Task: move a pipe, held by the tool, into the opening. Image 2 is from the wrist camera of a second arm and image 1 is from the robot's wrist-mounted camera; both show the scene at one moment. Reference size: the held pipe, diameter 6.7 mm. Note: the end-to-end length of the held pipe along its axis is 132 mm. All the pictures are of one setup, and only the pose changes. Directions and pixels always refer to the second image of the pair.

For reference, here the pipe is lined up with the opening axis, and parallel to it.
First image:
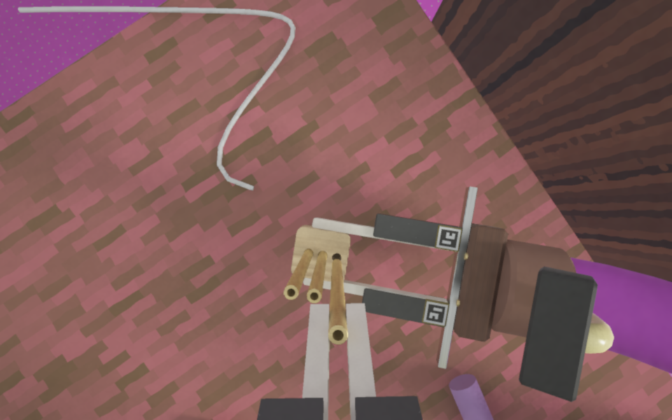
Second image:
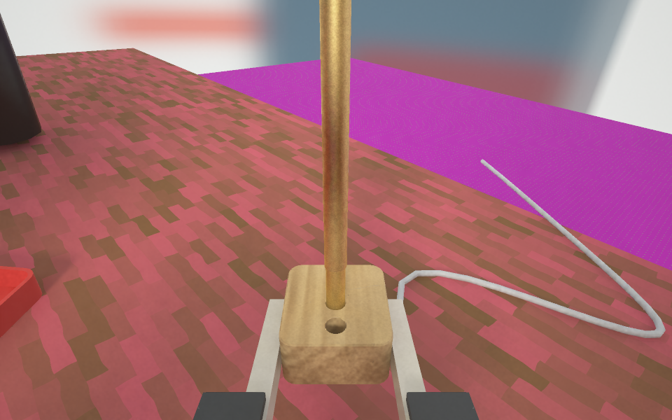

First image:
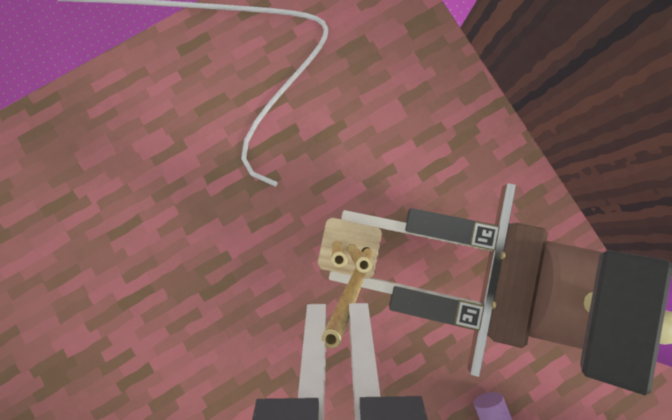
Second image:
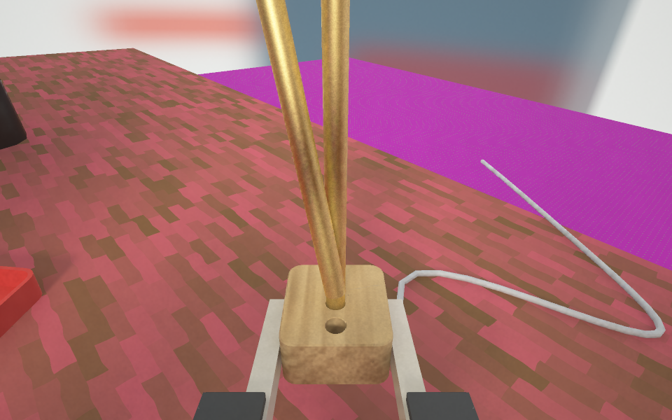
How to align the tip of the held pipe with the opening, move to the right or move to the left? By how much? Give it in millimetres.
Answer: 0.0 mm
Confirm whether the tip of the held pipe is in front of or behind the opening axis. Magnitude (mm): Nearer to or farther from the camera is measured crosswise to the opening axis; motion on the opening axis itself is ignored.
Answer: 0.0 mm
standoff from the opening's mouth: 14.5 mm
